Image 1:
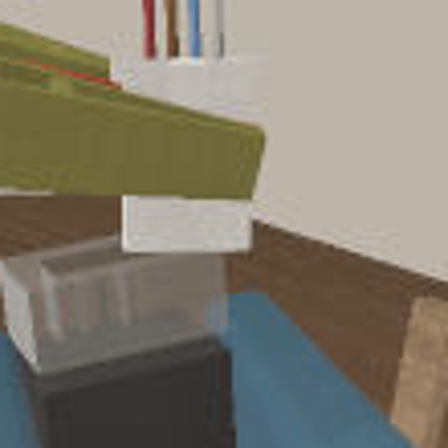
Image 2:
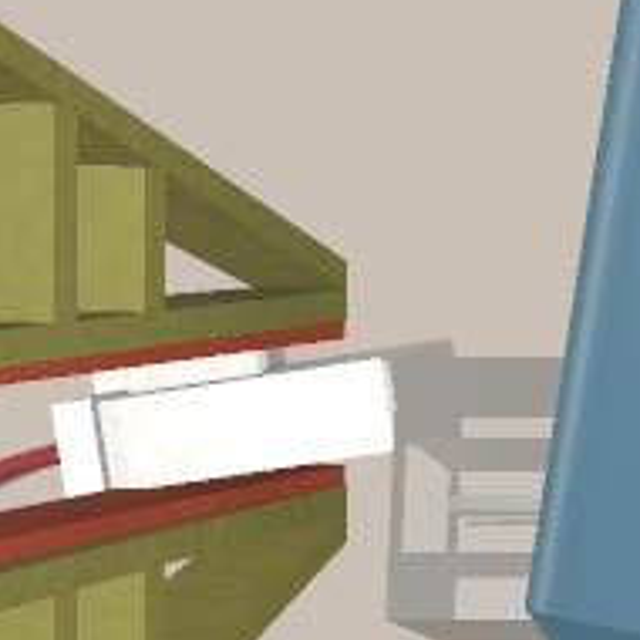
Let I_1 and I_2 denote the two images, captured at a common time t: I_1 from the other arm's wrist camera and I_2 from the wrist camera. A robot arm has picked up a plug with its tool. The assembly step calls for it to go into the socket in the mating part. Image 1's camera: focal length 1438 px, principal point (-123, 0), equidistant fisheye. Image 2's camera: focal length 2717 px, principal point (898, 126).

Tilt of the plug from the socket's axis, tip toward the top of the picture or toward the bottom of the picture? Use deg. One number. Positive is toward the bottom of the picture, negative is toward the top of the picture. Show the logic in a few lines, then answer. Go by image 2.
Tip at (428, 391)
10 mm back along its center line: (239, 420)
If it were straight, that would be at (228, 391)
The difference has a component of 28.2 px toward the bottom of the picture
At about 20.02 px/mm, that's 28.2 / 20.02 = 1.4 mm
Its rear end leans asin(1.4 / 10) = 8° that way, so its tip points toward the top of the picture
Final answer: -8

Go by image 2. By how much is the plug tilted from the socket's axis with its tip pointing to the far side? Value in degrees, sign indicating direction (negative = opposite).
-9

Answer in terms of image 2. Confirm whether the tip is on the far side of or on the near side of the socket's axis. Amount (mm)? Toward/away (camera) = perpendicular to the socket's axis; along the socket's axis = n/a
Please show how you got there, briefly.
Image 2: tip at (428, 391), socket at (426, 510)
Image 1: tip at (184, 249), socket at (107, 255)
Let g be the gap along the axis, d the offset away from image 2's camera, and s the offset downward in image 2
s ≈ -5.8 mm
In image 2 it looks 0.1 mm out along the axis: 0.98 g - 0.17 d = 0.1
In image 1 it looks 6.8 mm across the axis (right is positive): 0.99 d - 0.12 s = 6.8
Solving: g = 1.2 mm, d = 6.2 mm
Final answer: Far side, 6.2 mm

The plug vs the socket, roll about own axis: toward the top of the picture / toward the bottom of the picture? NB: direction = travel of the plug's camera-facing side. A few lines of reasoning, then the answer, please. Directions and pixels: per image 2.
Across its tip, its midline runs from (421, 346) to (435, 435)
Matched to the socket, that would run from (424, 347) to (431, 435)
So it's rolled about 15° toward the bottom of the picture
Final answer: Down
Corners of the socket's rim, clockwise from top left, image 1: (38, 261), (157, 235), (176, 249), (53, 276)
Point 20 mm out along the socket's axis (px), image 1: (78, 41)
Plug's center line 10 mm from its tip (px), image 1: (185, 135)
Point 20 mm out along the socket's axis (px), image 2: (6, 511)
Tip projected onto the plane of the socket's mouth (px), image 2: (450, 391)
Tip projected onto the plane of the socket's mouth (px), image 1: (186, 261)
